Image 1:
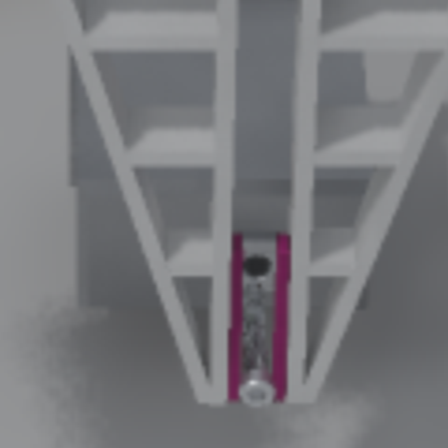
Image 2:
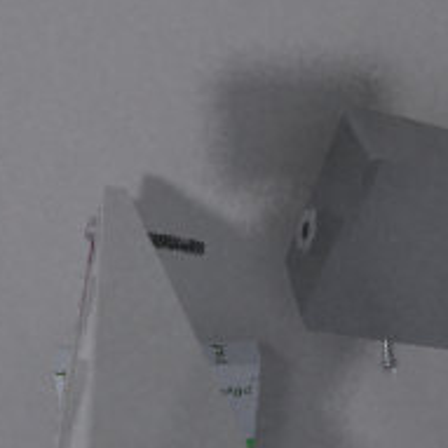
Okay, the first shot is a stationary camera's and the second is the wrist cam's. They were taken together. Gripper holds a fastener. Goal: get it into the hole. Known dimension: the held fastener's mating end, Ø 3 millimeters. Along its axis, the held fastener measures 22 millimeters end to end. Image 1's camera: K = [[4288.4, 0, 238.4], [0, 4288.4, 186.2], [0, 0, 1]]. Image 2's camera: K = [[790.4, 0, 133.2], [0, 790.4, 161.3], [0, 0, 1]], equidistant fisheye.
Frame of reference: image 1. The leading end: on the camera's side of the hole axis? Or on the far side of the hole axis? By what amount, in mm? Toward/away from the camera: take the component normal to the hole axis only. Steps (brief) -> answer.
Image 1: leading end at [252, 287], hole at [256, 267]
Image 2: leading end at [203, 249], hole at [304, 229]
Let g be the gap along the axis, d the offset away from image 1's camera, and s the offset to the right in image 1
s ≈ -0.8 mm
In image 1 it looks 2.7 mm out along the axis: 0.64 g + 0.77 d = 2.7
In image 2 it looks 17.8 mm out along the axis: 0.94 g + 0.31 d + 0.16 s = 17.8
Solving: g = 24.7 mm, d = -17.0 mm
Answer: 17.0 mm to the camera's side

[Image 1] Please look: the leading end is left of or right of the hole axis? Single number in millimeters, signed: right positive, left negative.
-0.8
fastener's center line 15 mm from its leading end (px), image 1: [255, 359]
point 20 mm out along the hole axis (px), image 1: [261, 358]
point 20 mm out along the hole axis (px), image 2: [215, 212]
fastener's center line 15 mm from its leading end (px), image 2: [125, 234]
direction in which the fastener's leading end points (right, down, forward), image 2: [0.97, 0.20, 0.13]
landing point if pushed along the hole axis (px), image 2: [325, 270]
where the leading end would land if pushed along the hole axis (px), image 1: [246, 173]

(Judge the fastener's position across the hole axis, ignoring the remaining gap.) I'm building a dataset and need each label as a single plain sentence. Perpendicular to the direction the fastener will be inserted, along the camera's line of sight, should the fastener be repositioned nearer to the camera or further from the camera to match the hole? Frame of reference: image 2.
It should be repositioned further from the camera.

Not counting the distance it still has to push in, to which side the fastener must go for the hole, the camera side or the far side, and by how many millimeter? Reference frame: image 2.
To the far side, 15.7 mm.

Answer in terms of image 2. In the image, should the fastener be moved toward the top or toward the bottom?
Top

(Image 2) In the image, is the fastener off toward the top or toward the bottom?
Bottom
